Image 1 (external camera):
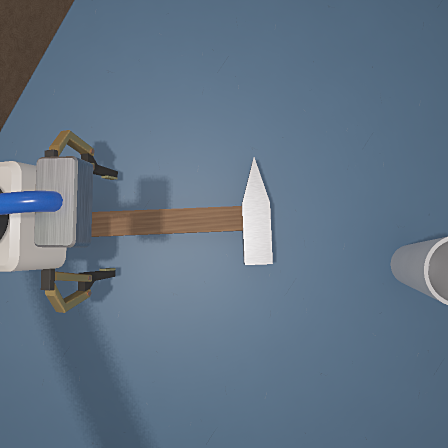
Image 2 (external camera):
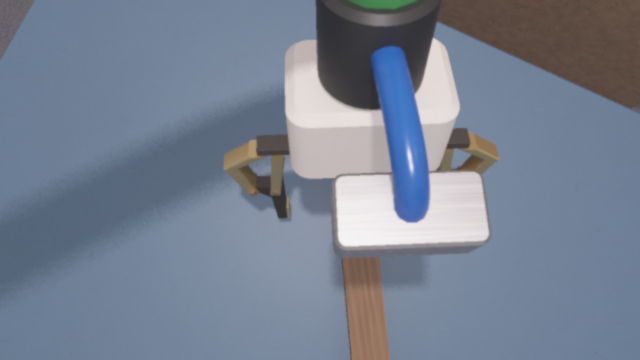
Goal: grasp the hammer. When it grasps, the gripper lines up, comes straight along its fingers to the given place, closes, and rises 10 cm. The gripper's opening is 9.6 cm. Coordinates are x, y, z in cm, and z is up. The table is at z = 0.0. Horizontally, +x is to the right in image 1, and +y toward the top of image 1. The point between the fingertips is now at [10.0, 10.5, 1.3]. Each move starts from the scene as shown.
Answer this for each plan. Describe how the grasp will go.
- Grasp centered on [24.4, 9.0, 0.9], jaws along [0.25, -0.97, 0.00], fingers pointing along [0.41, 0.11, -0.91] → It's held firmly, and lifts cleanly.
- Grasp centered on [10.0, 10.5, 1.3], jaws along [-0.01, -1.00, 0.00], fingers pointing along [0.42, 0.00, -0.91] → It swings in the fingers, since they grip too far from its center of mass.
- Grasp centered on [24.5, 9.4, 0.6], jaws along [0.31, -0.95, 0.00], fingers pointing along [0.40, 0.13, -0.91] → It's held firmly, and lifts cleanly.
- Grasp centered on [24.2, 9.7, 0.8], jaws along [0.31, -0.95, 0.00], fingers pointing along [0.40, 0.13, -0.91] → It's held firmly, and lifts cleanly.
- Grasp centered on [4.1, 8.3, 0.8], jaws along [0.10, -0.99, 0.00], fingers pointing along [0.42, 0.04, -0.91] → It swings in the fingers, since they grip too far from its center of mass.
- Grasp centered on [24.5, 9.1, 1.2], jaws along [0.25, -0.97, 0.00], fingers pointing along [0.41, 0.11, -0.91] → It's held firmly, and lifts cleanly.
